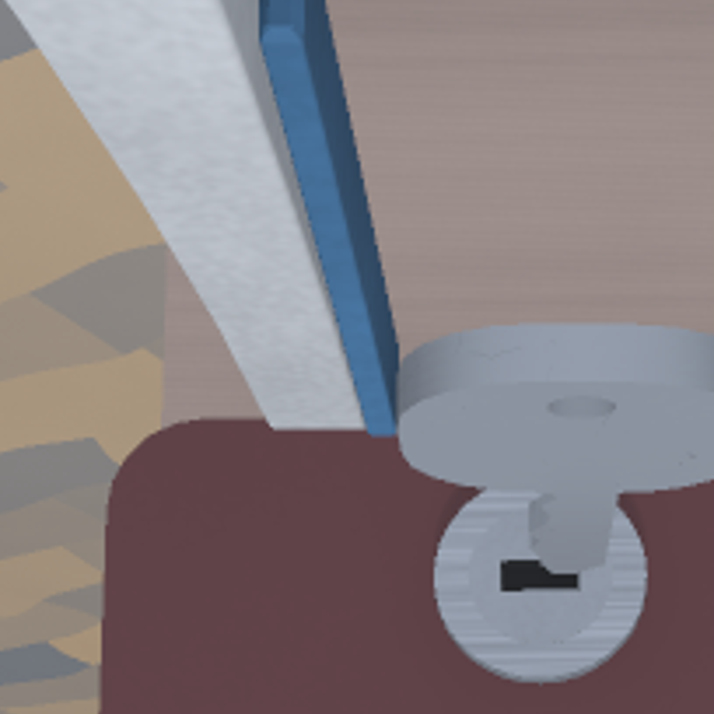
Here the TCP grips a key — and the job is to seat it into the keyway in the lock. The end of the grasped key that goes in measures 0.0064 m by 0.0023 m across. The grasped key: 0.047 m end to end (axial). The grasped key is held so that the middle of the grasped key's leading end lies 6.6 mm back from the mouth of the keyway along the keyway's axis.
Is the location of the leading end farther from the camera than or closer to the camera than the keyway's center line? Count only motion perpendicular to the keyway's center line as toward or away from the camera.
closer
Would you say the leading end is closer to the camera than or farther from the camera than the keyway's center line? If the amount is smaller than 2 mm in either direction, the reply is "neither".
neither
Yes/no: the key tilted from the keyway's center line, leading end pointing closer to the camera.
no
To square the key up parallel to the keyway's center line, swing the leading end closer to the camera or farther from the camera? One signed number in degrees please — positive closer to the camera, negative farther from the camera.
8
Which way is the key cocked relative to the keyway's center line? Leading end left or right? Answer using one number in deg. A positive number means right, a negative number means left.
-2
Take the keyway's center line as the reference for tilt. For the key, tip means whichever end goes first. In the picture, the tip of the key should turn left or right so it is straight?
right
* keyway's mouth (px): (540,575)
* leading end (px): (564,559)
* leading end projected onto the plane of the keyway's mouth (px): (564,588)
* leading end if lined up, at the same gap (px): (538,545)
